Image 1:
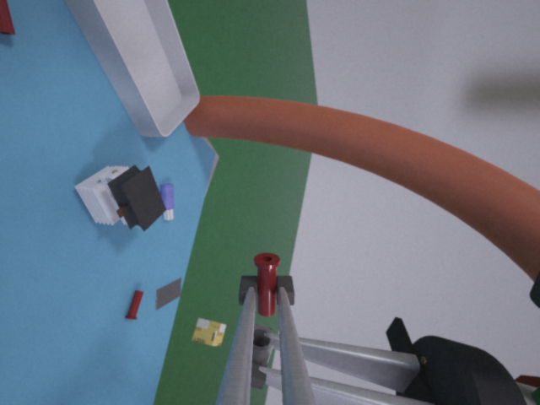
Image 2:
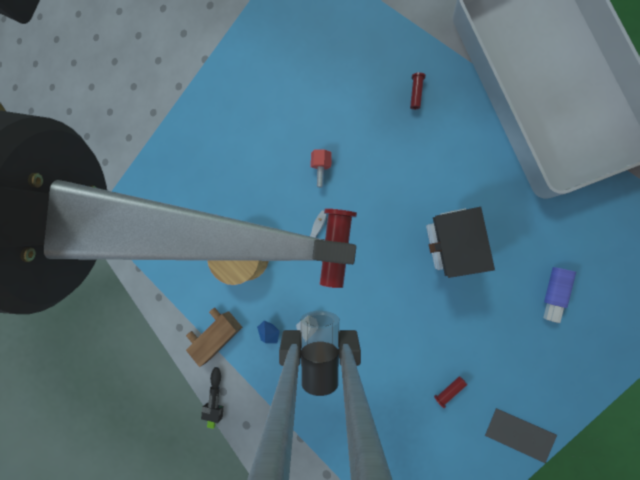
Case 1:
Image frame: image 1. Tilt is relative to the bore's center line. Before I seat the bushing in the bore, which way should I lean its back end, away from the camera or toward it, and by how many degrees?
Toward the camera, by 6 degrees.

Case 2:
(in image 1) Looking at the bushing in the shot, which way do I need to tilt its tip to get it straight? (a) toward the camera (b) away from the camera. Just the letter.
b

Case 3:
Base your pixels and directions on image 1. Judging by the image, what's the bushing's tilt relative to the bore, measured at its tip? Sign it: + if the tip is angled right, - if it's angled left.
12°

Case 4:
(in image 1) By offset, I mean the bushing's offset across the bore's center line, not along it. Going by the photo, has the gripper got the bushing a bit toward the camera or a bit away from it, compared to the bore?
A bit away from the camera, 5 mm.

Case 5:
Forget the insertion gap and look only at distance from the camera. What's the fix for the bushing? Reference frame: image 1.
Move it toward the camera.
